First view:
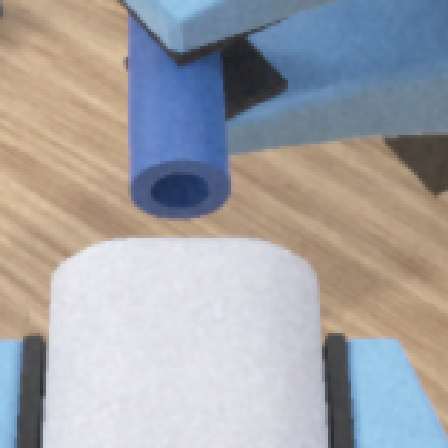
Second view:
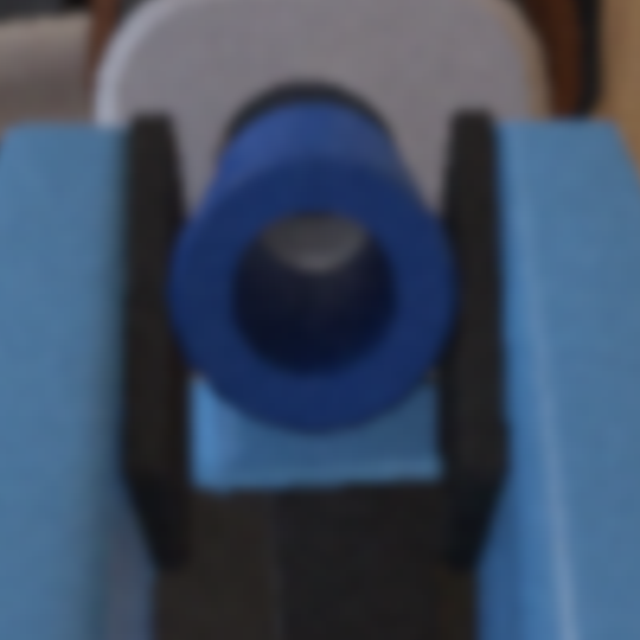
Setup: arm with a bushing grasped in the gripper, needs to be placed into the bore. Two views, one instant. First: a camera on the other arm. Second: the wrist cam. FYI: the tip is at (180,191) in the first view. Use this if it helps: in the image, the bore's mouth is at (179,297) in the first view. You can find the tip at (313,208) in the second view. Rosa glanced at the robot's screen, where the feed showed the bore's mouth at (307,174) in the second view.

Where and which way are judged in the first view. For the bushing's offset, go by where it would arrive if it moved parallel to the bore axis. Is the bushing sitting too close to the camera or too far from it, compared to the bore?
Too far
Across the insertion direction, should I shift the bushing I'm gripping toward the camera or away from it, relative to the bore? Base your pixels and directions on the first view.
I should shift it toward the camera.
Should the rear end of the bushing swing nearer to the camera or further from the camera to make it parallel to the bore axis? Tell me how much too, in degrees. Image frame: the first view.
1 deg nearer
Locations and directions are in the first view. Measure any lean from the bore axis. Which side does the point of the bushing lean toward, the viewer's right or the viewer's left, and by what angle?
The viewer's right, 2°
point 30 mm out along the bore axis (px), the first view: (178,77)
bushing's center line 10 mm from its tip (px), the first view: (177,122)
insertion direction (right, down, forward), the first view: [-0.01, 0.93, -0.36]
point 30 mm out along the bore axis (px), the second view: (292,255)
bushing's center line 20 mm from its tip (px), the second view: (313,256)
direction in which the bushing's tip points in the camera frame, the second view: [0.03, -0.13, 0.99]
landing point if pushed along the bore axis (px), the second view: (317,176)
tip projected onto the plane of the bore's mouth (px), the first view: (181,300)
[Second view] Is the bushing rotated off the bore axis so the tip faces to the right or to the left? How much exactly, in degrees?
1 deg left
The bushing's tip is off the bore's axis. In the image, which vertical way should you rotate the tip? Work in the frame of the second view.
Up
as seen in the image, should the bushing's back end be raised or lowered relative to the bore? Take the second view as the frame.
it should be lowered.
